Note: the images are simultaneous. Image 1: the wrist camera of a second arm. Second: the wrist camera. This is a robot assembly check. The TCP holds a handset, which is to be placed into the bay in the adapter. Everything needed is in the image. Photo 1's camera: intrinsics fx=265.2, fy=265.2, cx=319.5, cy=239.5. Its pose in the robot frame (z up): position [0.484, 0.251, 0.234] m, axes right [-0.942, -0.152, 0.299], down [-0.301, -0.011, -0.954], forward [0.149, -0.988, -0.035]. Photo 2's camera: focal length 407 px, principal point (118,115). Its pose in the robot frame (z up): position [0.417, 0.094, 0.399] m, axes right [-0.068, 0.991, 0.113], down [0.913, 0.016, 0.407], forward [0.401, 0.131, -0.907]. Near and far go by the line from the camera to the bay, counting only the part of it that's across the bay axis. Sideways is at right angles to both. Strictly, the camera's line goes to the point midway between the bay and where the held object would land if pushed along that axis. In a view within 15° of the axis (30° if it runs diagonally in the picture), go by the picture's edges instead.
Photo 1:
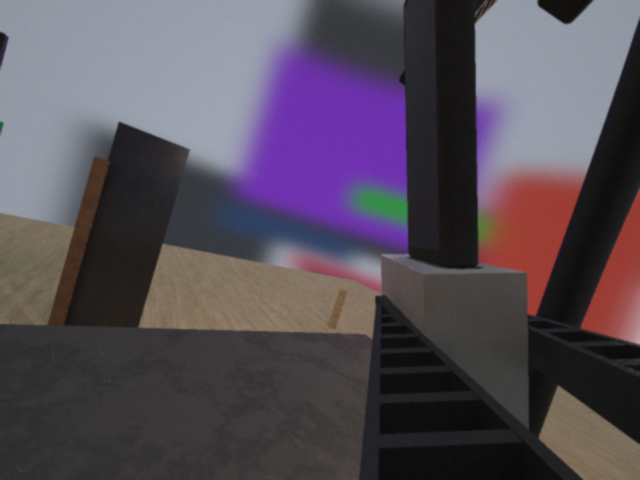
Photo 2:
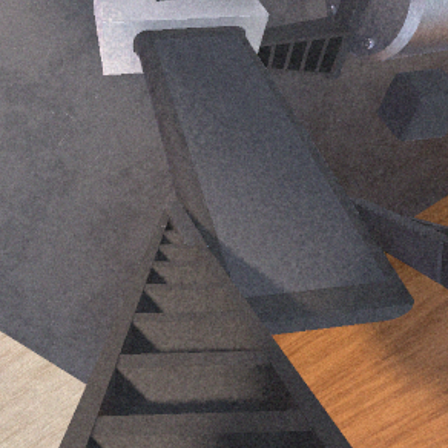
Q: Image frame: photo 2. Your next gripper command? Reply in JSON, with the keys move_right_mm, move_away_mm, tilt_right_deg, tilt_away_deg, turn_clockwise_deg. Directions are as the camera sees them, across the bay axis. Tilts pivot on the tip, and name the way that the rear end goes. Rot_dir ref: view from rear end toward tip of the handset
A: {"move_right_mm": -0.2, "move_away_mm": -0.1, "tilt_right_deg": 0, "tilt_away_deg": 0, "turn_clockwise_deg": 0}

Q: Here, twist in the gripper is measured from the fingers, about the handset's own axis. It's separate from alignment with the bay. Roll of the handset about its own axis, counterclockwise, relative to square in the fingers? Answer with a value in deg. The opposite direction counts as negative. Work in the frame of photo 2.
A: 0

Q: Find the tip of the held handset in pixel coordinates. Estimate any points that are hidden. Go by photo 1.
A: (436,260)

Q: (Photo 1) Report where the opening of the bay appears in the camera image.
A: (436,261)

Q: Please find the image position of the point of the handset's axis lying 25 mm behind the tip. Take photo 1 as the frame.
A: (435,194)

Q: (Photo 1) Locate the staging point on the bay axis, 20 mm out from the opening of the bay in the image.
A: (435,207)

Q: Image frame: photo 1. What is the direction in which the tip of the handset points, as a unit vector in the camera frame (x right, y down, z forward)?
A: [0.03, 1.00, 0.02]

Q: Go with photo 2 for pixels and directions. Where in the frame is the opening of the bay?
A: (189,41)

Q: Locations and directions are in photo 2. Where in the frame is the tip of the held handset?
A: (190,42)

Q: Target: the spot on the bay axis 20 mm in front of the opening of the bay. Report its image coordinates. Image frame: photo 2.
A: (202,70)

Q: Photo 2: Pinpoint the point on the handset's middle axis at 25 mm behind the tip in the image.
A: (206,78)

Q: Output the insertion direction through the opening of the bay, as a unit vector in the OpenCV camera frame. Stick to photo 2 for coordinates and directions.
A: [-0.12, -0.68, 0.73]

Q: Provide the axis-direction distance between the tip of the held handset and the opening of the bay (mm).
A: 0.2

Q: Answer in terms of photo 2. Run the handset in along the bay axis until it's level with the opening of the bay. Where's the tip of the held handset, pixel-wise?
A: (190,41)

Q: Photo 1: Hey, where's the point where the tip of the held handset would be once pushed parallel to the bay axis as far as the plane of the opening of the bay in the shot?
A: (436,261)
